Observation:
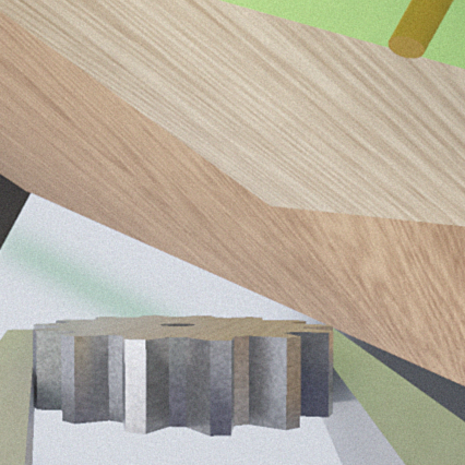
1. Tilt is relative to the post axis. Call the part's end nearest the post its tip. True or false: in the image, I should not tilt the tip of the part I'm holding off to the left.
True
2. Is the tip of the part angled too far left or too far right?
Too far left
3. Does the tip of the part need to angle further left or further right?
Further right
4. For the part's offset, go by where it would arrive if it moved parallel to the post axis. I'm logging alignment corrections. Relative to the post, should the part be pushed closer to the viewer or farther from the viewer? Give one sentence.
It should be pushed closer to the viewer.
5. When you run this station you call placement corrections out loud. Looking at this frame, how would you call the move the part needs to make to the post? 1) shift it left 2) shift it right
2
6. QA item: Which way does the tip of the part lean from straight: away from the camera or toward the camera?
The tip leans 7.9° toward the camera.
